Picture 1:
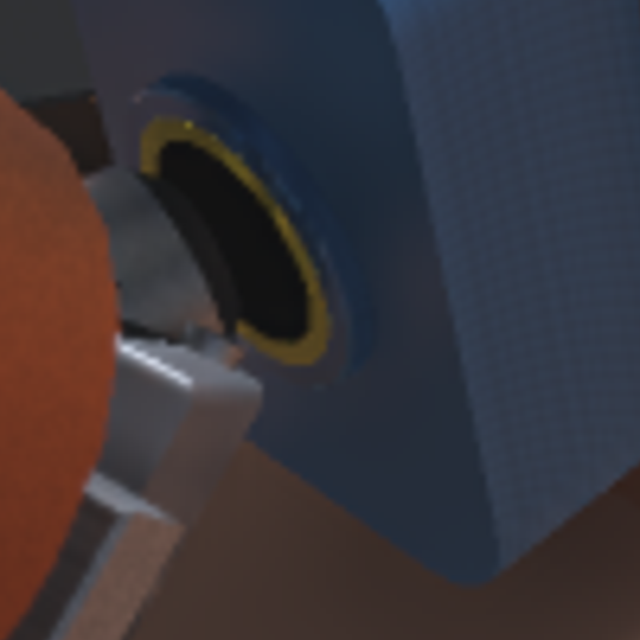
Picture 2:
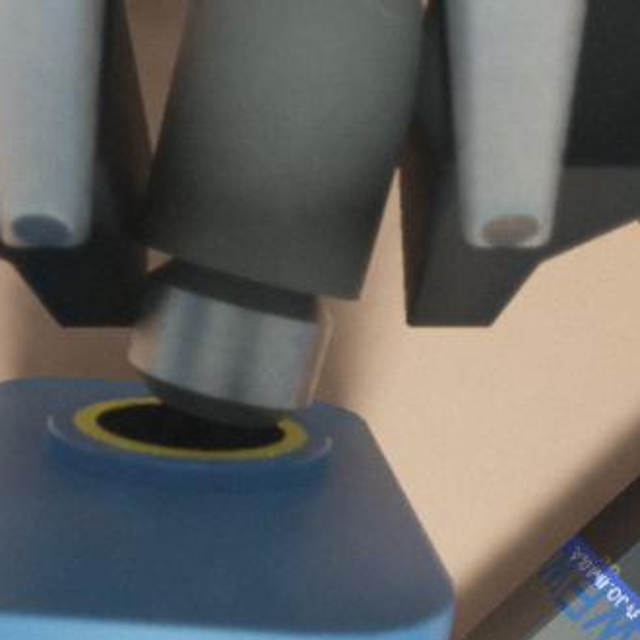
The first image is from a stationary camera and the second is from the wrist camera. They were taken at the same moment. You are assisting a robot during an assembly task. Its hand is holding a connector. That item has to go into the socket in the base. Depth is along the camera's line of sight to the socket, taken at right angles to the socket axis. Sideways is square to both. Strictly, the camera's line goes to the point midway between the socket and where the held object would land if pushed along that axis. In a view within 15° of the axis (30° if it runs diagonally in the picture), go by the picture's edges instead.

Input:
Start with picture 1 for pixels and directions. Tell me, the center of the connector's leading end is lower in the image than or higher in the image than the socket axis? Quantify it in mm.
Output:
higher, 0.9 mm
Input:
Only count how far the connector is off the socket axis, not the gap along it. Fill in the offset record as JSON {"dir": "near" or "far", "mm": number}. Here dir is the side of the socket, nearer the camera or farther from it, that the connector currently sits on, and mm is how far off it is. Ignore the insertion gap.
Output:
{"dir": "far", "mm": 1.9}
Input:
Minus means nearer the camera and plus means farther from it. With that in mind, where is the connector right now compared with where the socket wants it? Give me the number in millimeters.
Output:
+1.9 mm
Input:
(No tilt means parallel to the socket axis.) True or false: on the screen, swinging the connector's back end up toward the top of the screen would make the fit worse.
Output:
True
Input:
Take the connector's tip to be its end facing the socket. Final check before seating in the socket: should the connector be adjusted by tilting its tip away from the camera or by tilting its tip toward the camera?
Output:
It should be adjusted by tilting its tip 7.4° away from the camera.
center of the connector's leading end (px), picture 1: [197, 252]
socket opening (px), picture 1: [233, 242]
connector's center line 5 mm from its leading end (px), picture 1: [140, 283]
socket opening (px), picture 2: [191, 425]
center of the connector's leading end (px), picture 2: [213, 405]
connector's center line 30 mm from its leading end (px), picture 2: [291, 100]
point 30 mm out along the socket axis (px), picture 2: [216, 111]
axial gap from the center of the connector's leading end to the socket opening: 2.1 mm
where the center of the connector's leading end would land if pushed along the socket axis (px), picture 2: [211, 425]
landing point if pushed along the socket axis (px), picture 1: [219, 238]
